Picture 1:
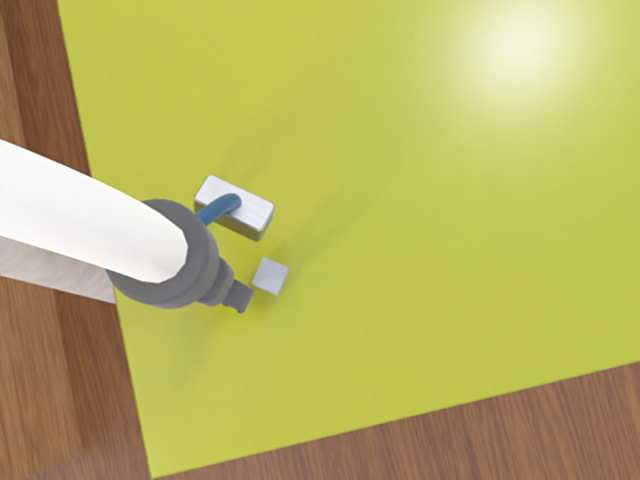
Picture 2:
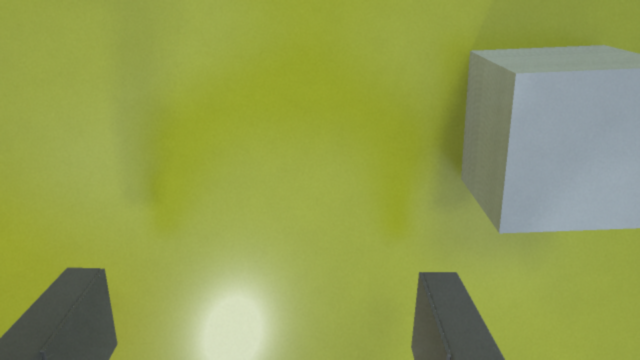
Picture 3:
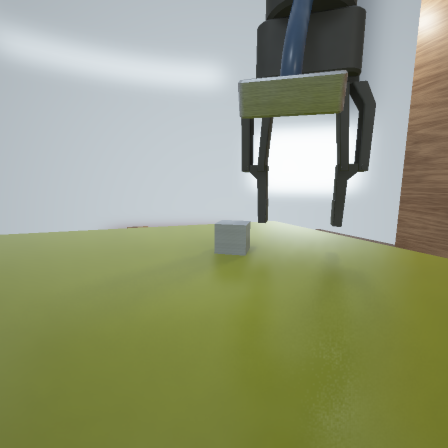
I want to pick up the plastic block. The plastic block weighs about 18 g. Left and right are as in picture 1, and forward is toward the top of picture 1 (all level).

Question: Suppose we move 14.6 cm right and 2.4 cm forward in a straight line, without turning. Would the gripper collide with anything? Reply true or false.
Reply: true
